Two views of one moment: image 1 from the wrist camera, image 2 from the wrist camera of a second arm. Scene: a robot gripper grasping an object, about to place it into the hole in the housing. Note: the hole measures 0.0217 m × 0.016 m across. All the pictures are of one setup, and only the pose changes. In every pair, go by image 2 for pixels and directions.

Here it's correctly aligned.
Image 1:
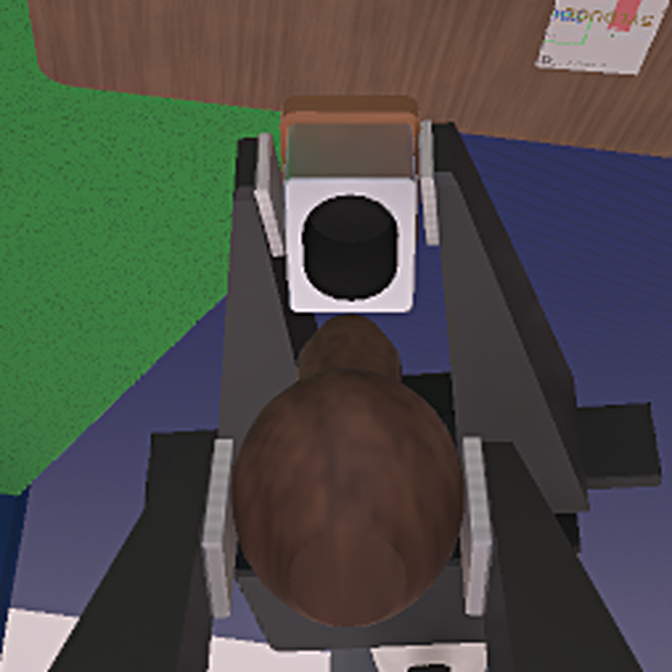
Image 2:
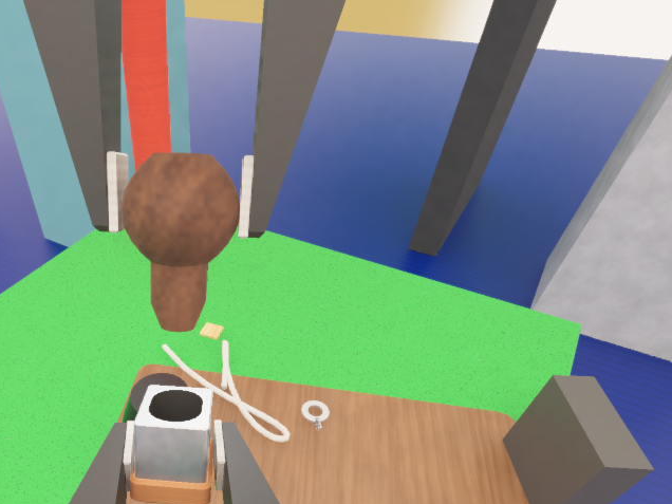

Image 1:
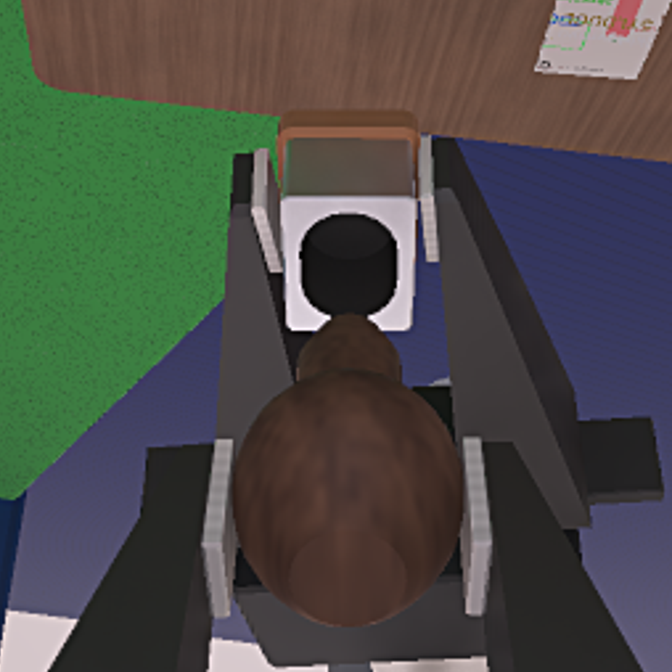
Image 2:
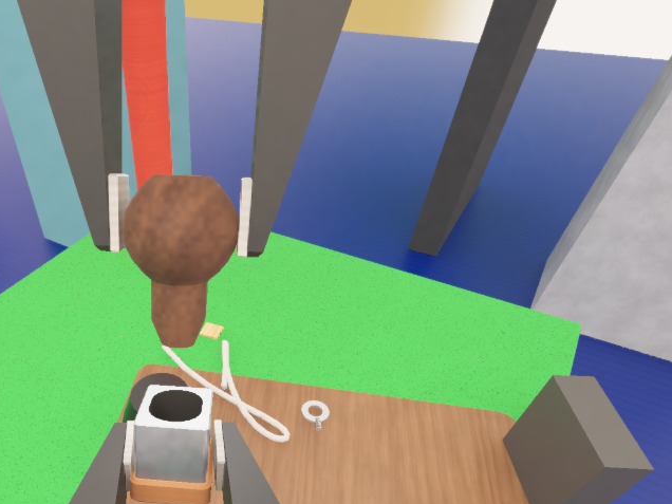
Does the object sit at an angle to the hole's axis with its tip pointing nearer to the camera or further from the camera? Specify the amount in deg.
0.0°

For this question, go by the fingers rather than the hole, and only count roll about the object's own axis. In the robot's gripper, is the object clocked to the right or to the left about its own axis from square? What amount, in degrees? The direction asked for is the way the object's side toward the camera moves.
0.0°

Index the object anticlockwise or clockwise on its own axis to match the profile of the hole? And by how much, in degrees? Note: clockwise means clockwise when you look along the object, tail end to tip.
0.0°

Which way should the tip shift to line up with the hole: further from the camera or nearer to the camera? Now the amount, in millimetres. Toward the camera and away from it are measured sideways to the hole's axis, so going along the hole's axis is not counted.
Nearer, 0.2 mm
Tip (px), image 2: (178, 340)
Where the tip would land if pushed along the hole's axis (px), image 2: (176, 404)

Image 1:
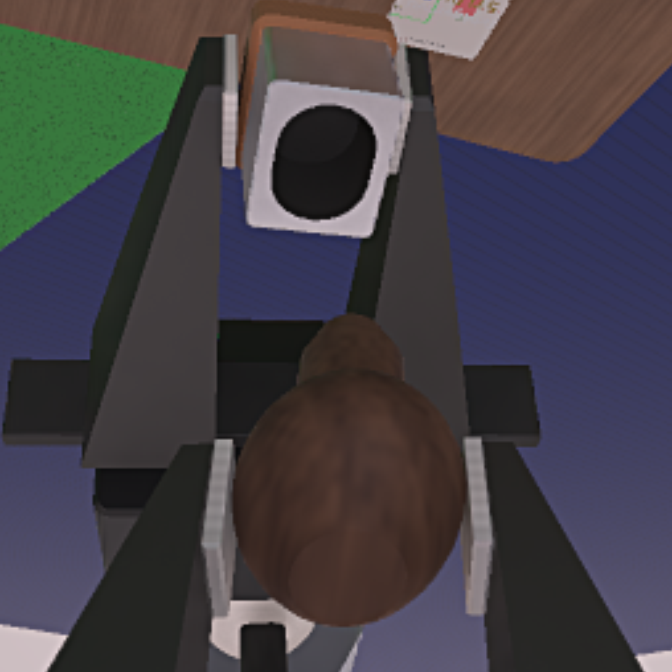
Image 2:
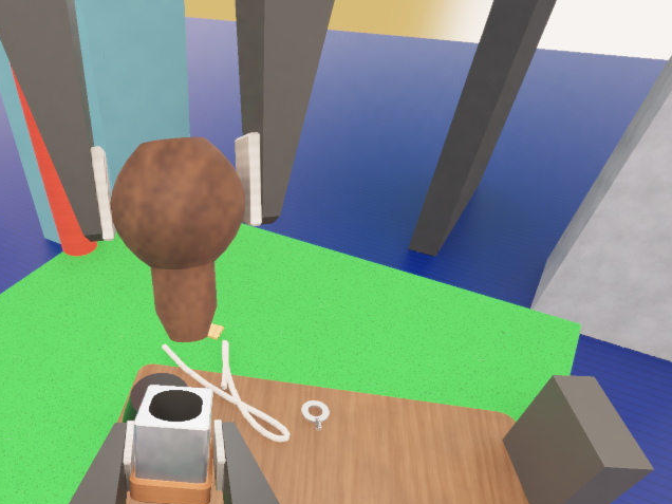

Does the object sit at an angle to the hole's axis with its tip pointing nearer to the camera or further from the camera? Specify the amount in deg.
Nearer, 0.7°

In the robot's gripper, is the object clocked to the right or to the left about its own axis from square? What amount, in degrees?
Left, 7.5°

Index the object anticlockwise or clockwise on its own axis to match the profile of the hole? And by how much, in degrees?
Clockwise, 4.1°

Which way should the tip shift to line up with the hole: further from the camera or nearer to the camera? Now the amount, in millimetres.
Further, 14.6 mm
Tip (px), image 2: (188, 334)
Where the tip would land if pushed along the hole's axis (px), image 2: (185, 429)

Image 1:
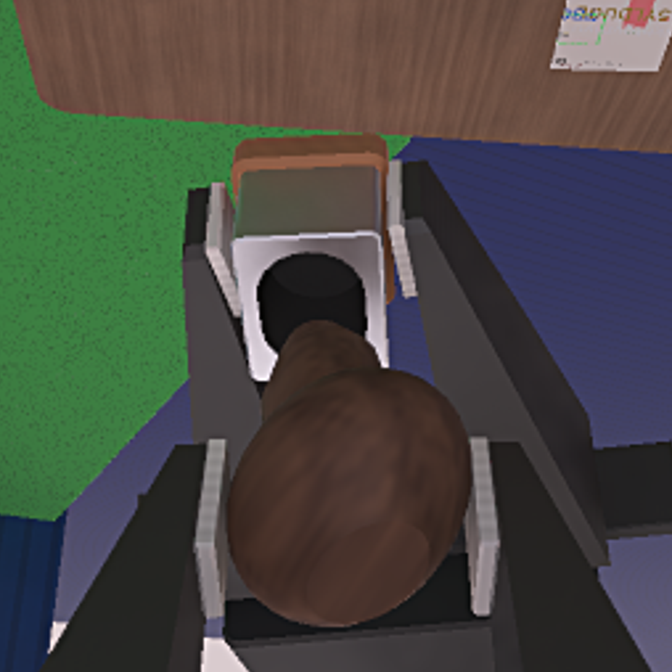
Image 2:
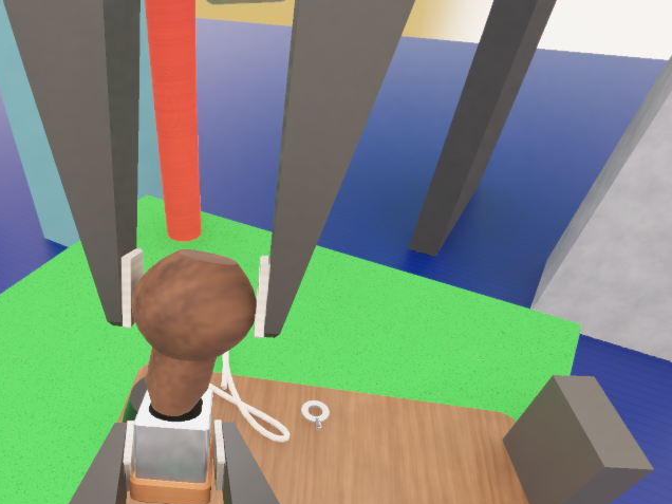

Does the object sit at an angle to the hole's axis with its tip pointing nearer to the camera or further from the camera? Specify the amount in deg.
Nearer, 0.4°

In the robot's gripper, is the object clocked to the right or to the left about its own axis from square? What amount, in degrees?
Left, 27.4°

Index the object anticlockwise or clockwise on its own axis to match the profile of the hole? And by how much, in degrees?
Anticlockwise, 30.8°

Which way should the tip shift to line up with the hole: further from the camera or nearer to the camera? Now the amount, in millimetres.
Further, 6.2 mm
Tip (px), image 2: (172, 406)
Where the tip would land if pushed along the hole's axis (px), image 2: (171, 414)
